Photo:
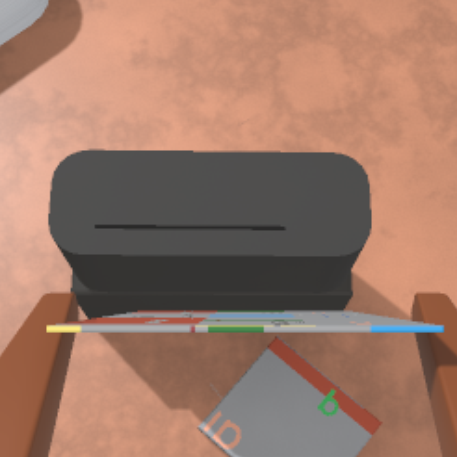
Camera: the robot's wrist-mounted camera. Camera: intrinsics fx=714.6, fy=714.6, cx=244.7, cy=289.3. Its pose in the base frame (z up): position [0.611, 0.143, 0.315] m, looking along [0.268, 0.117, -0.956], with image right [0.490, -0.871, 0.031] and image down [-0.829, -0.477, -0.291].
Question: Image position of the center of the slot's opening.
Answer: (190, 227)
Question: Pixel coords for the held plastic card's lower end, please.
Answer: (245, 313)
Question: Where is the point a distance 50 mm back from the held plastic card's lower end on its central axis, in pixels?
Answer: (245, 320)
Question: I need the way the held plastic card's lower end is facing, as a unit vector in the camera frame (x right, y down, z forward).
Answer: [0.00, 0.01, 1.00]
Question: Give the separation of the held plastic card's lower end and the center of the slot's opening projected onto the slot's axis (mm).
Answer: 13.4 mm
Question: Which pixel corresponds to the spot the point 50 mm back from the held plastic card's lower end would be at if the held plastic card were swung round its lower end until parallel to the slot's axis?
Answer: (253, 244)
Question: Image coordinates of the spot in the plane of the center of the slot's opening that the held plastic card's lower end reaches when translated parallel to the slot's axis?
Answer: (243, 325)
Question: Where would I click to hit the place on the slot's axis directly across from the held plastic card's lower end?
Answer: (188, 208)
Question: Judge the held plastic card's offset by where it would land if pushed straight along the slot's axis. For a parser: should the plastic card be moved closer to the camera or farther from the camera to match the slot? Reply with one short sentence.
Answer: It should be moved farther from the camera.
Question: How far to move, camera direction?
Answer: 29.2 mm away from the camera.
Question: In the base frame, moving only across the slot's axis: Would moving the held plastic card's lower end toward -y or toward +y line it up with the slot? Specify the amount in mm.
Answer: +y, 27.3 mm
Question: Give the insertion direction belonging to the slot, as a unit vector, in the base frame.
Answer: [0.00, 0.00, -1.00]
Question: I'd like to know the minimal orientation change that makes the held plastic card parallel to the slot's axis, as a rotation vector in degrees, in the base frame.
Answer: [-7, 15, 0]
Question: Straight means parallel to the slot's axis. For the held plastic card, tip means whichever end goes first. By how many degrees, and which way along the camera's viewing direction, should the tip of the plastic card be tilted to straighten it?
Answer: 16° toward the camera
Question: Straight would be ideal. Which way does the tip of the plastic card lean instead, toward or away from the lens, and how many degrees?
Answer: Away from the lens, 16°
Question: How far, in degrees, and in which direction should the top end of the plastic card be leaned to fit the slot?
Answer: 2° to the right
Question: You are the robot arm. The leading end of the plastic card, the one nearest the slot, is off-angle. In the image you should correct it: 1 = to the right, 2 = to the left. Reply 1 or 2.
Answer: 2
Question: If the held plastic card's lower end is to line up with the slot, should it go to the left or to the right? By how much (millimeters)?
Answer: left, 14.2 mm
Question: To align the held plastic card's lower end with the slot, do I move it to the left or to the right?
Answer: left
